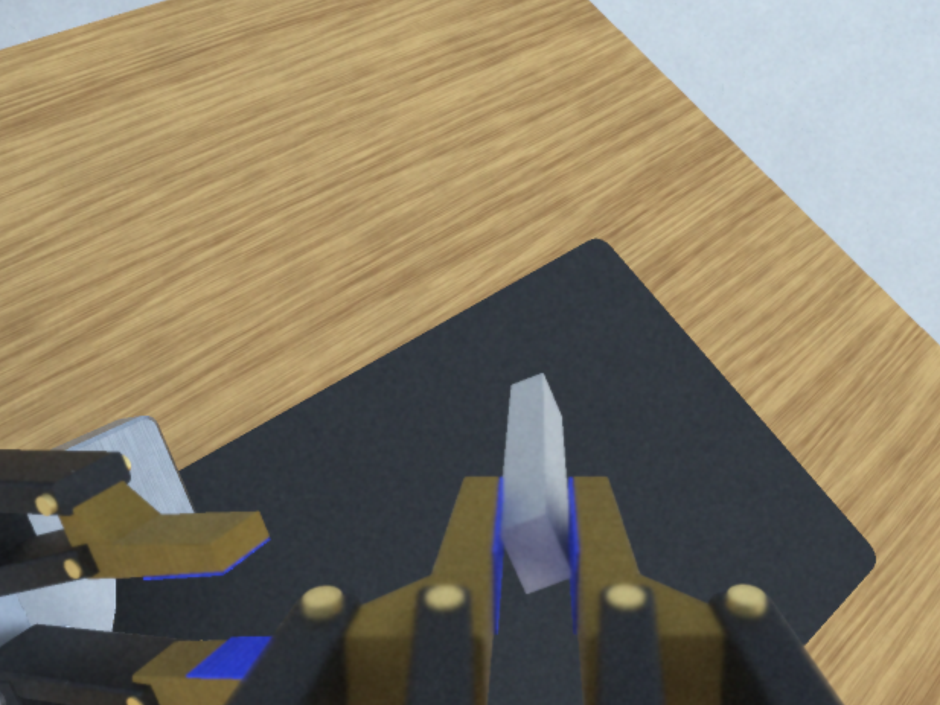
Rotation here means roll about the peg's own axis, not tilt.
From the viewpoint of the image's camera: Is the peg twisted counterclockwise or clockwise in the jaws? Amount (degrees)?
Counterclockwise, 22 deg
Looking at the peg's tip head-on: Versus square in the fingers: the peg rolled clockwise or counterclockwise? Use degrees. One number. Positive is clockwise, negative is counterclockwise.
22
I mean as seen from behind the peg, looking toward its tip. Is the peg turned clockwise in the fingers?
No
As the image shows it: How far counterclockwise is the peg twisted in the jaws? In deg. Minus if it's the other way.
22
